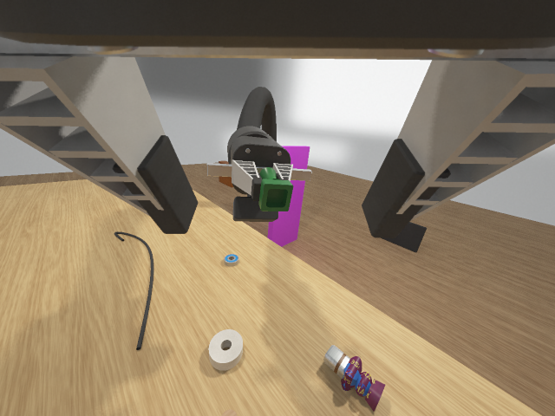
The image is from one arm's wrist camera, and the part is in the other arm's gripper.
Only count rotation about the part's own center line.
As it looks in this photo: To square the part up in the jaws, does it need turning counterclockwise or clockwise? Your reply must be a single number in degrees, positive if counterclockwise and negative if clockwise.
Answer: 1
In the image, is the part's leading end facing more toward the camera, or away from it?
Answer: Toward
